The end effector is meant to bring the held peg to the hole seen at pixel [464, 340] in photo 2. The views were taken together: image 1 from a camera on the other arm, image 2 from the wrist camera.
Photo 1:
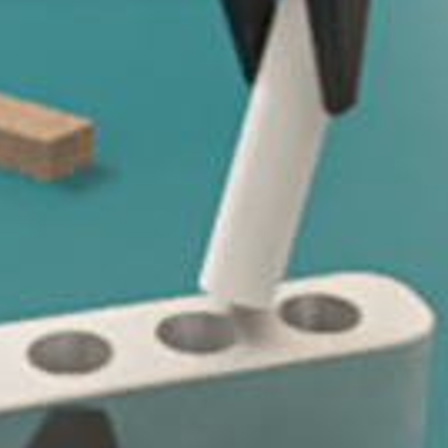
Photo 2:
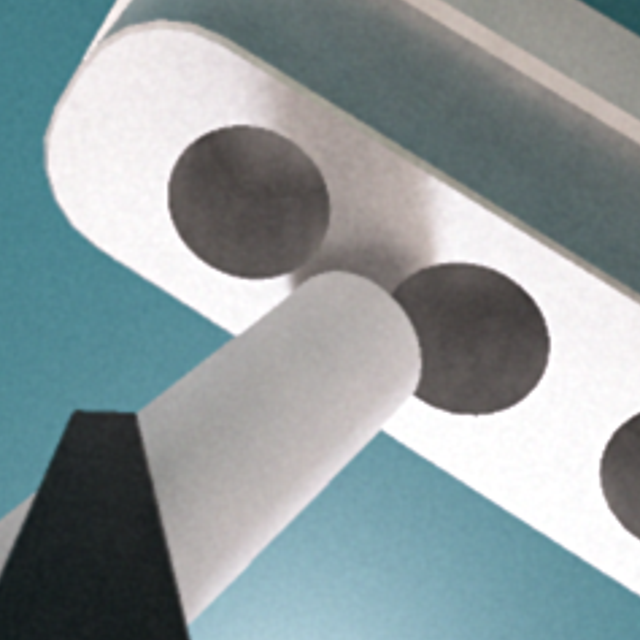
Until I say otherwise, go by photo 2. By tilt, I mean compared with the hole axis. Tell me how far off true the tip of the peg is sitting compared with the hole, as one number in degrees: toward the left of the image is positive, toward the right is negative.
-20.6°

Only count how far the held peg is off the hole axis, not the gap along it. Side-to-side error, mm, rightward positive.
-10.1 mm

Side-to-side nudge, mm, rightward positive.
10.1 mm
